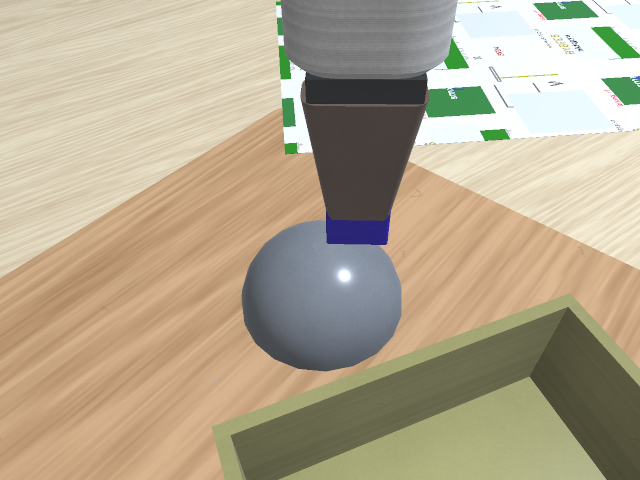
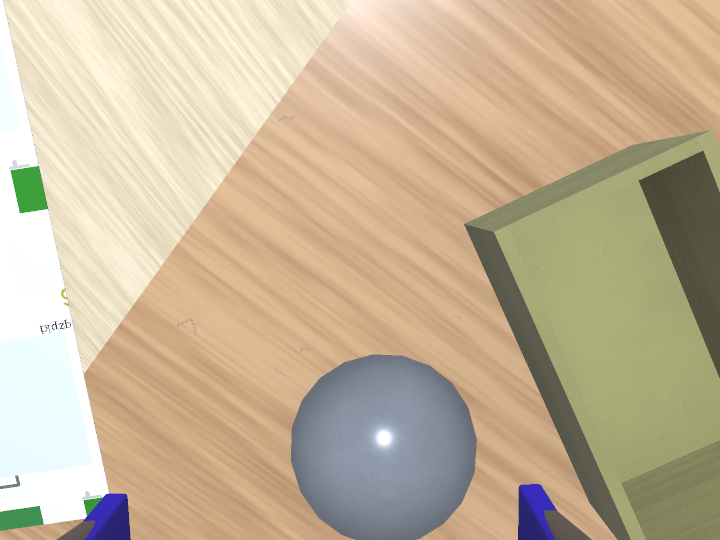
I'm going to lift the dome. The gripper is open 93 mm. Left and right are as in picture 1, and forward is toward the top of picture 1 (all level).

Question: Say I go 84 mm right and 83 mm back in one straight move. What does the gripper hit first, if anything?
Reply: Nothing
